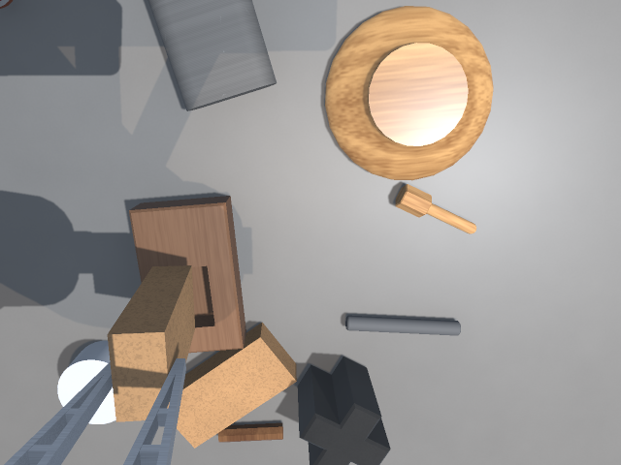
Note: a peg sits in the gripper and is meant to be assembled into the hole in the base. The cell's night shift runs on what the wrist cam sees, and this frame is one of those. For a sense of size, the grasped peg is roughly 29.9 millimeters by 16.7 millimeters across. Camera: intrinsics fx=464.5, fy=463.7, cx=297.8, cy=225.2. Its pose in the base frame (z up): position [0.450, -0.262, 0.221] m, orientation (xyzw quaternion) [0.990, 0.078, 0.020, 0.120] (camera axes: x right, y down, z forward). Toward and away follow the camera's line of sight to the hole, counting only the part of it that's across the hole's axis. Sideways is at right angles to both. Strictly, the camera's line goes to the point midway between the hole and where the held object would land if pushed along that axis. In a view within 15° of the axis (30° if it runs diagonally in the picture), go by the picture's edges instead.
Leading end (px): (174, 298)
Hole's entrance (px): (193, 298)
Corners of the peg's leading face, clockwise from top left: (152, 266), (191, 265), (195, 328), (157, 330)
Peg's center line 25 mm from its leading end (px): (163, 322)
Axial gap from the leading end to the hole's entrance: 10.0 mm
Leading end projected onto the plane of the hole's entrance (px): (179, 289)
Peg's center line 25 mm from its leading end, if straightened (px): (159, 323)

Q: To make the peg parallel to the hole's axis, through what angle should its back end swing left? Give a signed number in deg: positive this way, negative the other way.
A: 3

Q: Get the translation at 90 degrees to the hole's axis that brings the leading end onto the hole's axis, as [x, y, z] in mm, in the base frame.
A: [6.7, -3.2, 0.0]

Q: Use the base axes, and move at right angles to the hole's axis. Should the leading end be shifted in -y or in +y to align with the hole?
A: -y

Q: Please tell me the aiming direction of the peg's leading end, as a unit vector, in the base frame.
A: [-0.07, -0.02, -1.00]

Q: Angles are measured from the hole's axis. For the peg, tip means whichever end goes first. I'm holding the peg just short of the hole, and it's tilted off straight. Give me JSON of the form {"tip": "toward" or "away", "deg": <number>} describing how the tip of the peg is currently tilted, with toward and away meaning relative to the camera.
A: {"tip": "away", "deg": 3}

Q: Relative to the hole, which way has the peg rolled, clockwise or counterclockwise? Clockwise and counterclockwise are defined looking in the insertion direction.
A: Clockwise
